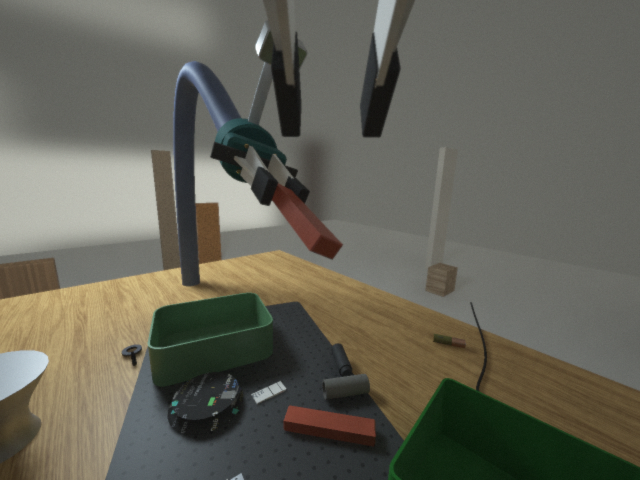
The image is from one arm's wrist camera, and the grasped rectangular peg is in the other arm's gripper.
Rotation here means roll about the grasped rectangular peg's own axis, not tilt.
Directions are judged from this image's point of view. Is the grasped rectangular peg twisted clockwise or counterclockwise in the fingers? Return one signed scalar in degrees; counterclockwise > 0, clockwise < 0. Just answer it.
-12
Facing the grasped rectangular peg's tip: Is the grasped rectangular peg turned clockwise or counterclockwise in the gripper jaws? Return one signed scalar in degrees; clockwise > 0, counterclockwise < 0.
12
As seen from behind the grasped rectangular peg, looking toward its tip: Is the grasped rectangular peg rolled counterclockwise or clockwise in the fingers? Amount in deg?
counterclockwise, 12°
